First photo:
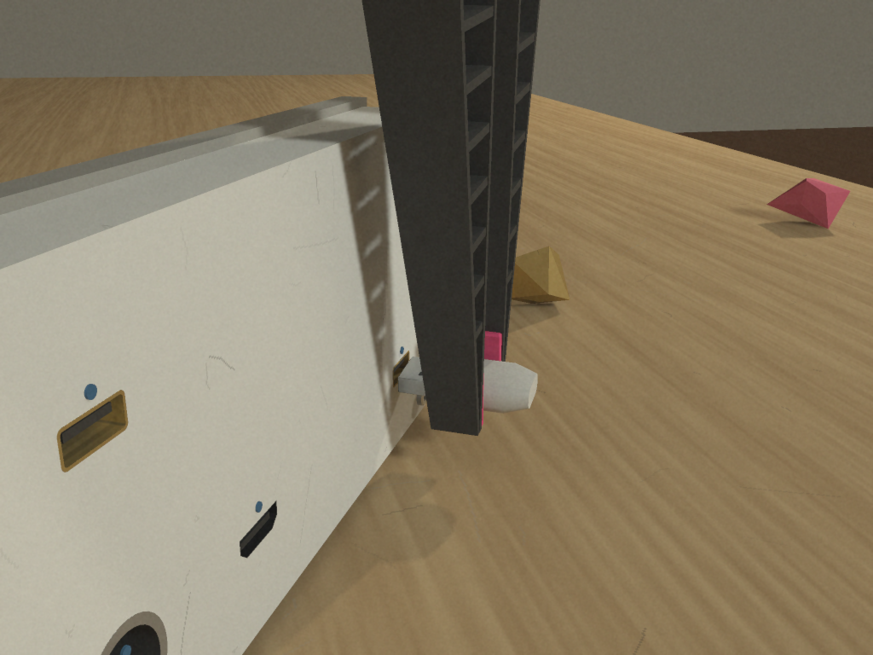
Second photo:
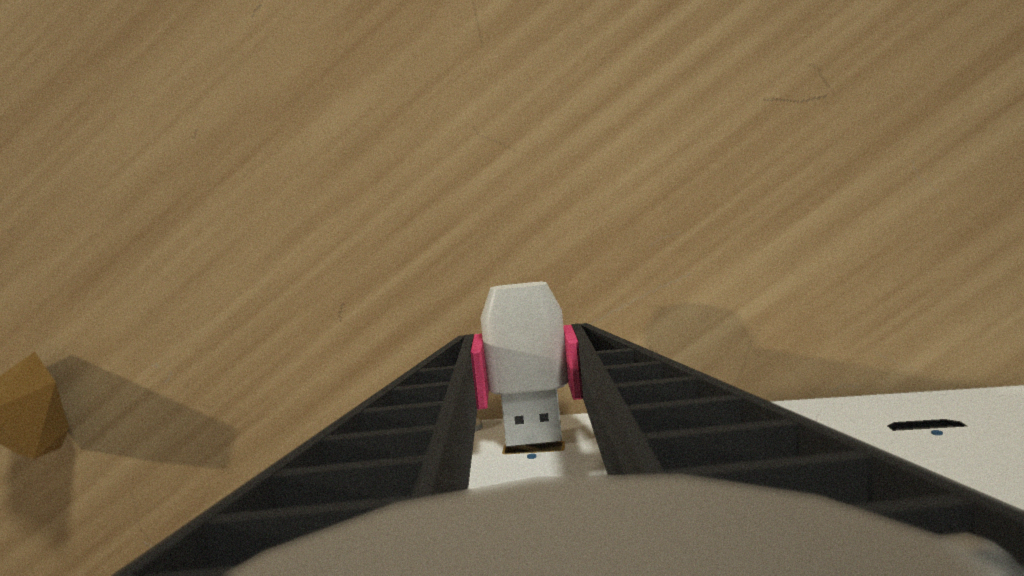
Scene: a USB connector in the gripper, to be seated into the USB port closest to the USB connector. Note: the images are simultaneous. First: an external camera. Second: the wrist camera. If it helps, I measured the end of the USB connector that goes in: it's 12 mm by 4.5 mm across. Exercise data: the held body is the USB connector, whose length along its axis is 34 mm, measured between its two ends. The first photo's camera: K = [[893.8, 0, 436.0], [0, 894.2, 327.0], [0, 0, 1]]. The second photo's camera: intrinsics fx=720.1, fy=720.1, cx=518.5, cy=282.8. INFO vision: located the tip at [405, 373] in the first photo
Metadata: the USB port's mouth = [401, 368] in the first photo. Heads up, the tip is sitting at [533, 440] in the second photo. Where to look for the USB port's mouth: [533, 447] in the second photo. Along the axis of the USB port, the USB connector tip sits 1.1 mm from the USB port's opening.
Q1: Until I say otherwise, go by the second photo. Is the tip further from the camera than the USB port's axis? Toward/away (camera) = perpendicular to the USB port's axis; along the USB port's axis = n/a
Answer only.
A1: yes

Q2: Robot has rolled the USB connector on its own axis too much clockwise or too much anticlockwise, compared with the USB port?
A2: anticlockwise

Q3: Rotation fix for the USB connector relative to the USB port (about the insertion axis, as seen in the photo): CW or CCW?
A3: CW
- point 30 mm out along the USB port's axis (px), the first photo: [513, 383]
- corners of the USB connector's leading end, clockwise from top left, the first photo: [411, 355], [412, 370], [397, 392], [397, 377]
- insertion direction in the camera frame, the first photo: [-0.96, -0.11, 0.27]
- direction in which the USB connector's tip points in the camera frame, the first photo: [-0.96, -0.11, 0.27]
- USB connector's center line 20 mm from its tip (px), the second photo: [524, 350]
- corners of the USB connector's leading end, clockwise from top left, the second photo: [506, 439], [560, 434], [562, 441], [506, 447]
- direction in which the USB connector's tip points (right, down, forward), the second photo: [0.10, 0.98, 0.14]
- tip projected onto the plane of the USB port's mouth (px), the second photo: [534, 445]
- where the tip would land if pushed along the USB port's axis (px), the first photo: [401, 373]
